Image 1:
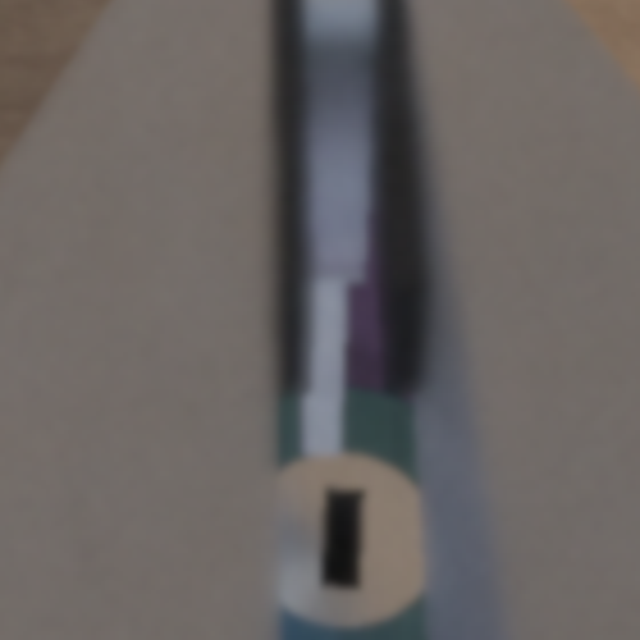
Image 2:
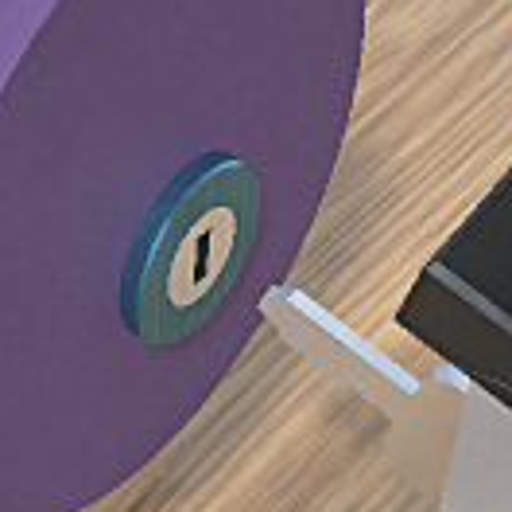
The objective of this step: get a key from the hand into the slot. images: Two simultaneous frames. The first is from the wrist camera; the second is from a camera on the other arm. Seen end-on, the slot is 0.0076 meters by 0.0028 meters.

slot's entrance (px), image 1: (342,538)
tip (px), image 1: (319,443)
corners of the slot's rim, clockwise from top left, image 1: (324,487), (364,490), (360,590), (319,587)
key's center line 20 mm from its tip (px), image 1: (325,215)
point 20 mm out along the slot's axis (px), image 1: (371,399)
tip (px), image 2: (265,296)
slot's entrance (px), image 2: (201,257)
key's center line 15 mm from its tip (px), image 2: (361,370)
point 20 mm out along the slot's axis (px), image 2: (333,334)
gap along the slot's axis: 8.4 mm
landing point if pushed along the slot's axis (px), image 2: (211,265)
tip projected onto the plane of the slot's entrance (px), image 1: (309,498)

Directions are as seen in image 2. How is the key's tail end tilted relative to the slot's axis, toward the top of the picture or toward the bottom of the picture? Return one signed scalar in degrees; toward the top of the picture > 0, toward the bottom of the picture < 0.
-6.7

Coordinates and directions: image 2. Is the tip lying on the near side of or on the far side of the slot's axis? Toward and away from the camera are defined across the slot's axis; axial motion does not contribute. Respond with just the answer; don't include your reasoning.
far side

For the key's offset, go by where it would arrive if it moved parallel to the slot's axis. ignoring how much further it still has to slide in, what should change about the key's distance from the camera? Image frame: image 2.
make it closer

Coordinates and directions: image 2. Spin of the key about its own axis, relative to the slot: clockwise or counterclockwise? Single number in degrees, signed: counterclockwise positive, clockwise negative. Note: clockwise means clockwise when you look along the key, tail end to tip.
3.4

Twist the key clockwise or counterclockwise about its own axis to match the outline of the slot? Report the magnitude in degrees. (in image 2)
3.4° clockwise

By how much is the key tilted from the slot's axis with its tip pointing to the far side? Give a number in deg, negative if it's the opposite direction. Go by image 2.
-13.2

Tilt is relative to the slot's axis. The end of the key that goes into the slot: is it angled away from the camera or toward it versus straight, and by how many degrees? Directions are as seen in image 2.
Toward the camera, 13.2°

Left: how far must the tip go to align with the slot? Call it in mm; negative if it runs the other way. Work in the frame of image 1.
-2.7

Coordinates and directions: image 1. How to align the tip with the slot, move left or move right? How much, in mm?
2.7 mm right
